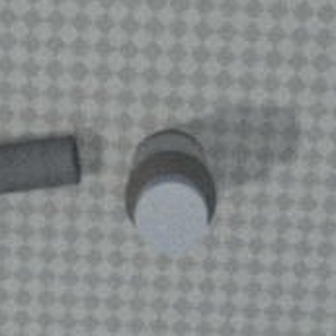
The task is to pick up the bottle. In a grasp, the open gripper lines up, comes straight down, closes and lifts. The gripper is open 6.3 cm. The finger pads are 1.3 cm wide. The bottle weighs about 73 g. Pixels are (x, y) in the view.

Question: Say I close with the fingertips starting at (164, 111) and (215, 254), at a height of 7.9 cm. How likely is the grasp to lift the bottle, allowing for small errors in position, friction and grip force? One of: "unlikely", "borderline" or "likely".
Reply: borderline
